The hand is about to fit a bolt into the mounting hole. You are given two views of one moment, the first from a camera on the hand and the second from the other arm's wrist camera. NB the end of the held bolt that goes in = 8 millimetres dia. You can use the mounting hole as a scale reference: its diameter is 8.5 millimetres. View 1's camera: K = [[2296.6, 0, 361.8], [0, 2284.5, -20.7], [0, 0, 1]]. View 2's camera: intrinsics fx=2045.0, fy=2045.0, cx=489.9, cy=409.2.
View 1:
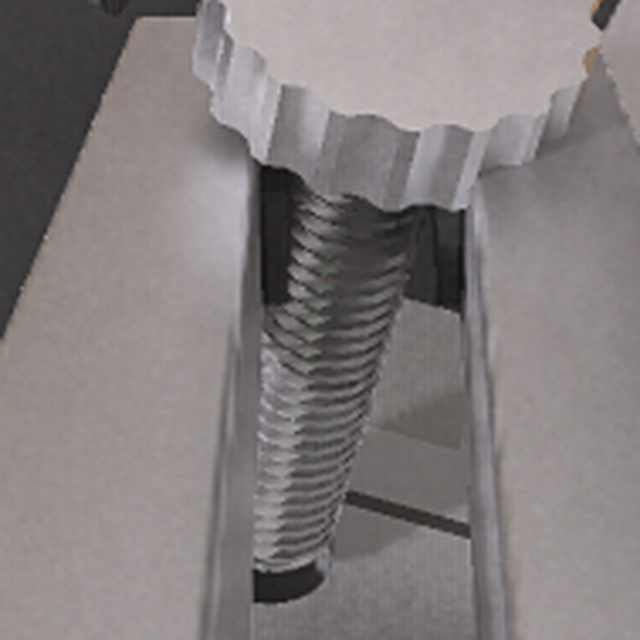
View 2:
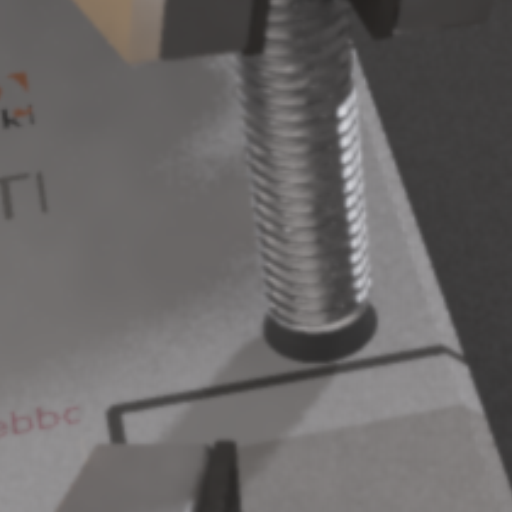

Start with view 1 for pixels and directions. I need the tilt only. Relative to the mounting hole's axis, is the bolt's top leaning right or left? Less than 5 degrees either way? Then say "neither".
neither
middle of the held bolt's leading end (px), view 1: [269, 519]
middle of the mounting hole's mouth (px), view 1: [264, 543]
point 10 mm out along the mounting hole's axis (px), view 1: [291, 441]
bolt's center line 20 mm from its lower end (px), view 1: [326, 299]
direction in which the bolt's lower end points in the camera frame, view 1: [-0.18, 0.75, 0.64]
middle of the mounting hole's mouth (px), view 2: [320, 323]
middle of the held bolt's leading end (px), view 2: [318, 298]
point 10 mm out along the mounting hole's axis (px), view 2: [309, 218]
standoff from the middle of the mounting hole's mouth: 2 mm
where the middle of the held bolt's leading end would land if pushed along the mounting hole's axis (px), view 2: [320, 323]
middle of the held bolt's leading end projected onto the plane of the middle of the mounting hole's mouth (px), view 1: [263, 543]
